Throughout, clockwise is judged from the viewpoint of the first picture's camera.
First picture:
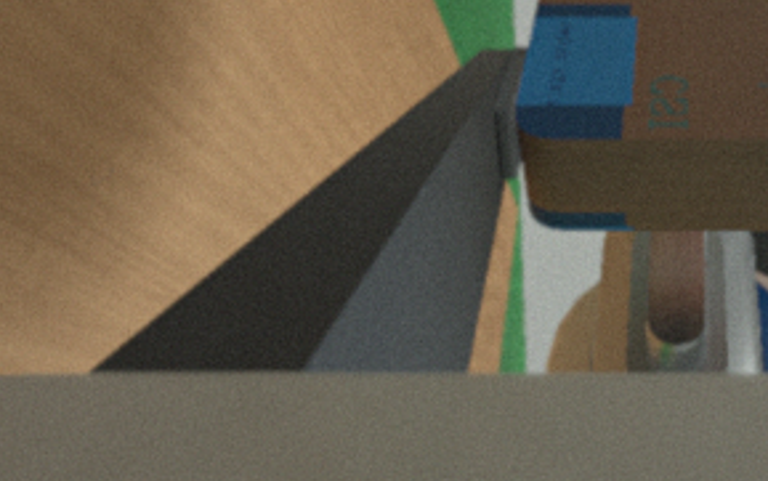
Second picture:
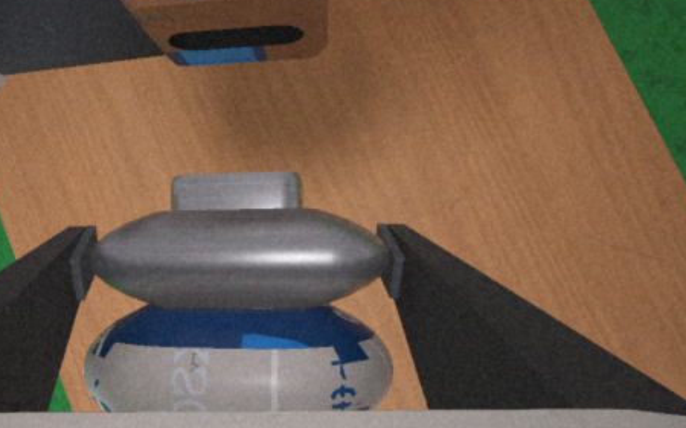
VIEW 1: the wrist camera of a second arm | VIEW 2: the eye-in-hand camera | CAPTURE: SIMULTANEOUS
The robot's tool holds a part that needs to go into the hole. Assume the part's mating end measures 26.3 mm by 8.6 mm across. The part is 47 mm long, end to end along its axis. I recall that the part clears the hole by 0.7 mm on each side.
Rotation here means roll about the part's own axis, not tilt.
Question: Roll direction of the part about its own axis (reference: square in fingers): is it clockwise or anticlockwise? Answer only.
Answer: clockwise
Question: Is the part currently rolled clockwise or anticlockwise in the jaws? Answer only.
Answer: clockwise
